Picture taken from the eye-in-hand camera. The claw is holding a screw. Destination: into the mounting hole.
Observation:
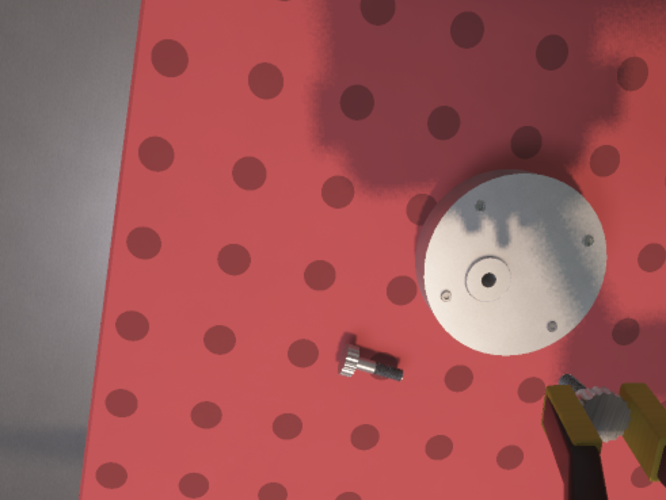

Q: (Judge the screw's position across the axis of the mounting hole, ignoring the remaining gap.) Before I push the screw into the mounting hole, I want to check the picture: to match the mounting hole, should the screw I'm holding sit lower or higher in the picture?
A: higher

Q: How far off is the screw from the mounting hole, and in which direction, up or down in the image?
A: 15.4 mm down

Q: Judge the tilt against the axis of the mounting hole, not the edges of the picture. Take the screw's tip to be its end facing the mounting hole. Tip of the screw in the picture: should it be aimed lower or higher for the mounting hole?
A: higher

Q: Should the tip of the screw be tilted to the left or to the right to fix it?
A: The tip should be tilted to the left.

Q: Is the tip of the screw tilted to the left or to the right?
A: The tip is tilted to the right.

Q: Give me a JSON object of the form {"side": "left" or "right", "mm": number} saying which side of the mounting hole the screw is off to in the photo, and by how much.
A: {"side": "right", "mm": 5.0}

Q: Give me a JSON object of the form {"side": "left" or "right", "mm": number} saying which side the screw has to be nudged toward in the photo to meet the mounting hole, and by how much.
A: {"side": "left", "mm": 5.0}
